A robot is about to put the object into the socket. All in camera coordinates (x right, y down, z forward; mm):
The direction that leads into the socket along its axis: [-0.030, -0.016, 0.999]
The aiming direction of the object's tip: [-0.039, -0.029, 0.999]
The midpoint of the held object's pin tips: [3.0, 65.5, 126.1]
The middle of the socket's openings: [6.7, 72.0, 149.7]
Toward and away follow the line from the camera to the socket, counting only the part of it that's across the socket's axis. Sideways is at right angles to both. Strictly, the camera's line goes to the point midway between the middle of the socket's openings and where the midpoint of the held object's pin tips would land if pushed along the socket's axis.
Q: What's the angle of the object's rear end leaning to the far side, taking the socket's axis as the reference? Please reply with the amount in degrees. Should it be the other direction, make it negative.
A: 1

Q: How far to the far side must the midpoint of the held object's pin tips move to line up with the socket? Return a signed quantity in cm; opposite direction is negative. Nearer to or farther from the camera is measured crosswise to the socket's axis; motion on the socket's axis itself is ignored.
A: 0.7

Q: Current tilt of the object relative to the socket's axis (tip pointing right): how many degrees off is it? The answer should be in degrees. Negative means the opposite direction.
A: 0

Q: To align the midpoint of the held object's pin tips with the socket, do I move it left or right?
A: right
